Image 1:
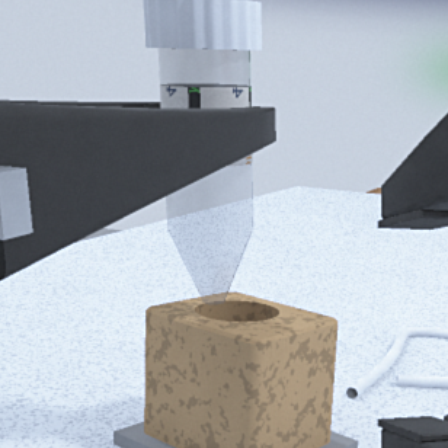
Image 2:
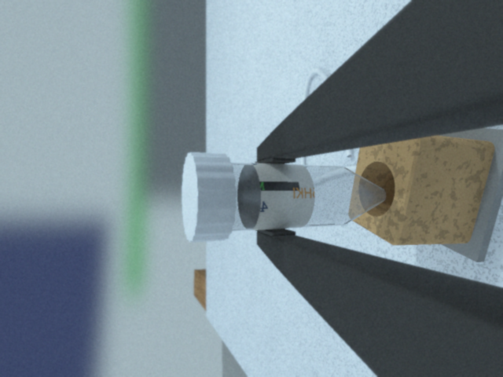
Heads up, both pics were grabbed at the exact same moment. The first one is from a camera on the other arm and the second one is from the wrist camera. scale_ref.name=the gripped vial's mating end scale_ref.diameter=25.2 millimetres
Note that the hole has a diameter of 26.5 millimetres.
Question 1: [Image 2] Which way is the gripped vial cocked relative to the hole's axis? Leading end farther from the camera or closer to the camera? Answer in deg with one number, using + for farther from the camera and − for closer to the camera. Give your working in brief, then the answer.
If it were straight, the gripped vial would be seen about 51° from end-on
It's seen about 47° from end-on
Its back end leans 51 - 47 = 4° closer to the camera, so its leading end points farther from the camera
So: 4
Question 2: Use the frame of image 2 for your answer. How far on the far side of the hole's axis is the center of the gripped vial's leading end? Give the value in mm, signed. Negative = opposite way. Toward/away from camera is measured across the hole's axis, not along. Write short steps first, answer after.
Image 2: leading end at (380, 195), hole at (375, 189)
Image 1: leading end at (214, 301), hole at (237, 310)
Let g be the gap along the axis, d the offset away from image 2's camera, and s the offset downward in image 2
s ≈ 2.8 mm
In image 2 it looks -2.3 mm out along the axis: 0.79 g + 0.61 d - 0.01 s = -2.3
In image 1 it looks 2.5 mm out along the axis: 0.97 g + 0.22 d + 0.13 s = 2.5
Solving: g = 4.3 mm, d = -9.3 mm
So: -9.3
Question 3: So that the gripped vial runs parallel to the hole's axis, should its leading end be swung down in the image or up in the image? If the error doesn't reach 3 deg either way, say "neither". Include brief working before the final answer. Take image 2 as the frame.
Leading end at (380, 195)
50 mm back along its center line: (280, 196)
If it were straight, that would be at (276, 192)
The difference has a component of 3.1 px down in the image
At about 2.51 px/mm, that's 3.1 / 2.51 = 1.2 mm
Its back end leans asin(1.2 / 50) = 1° that way, so its leading end points up in the image
So: neither
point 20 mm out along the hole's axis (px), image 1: (239, 248)
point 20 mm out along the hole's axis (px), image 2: (338, 187)
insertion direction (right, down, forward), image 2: [0.96, 0.03, 0.28]
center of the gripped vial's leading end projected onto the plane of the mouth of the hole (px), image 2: (388, 195)
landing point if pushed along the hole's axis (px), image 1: (213, 315)
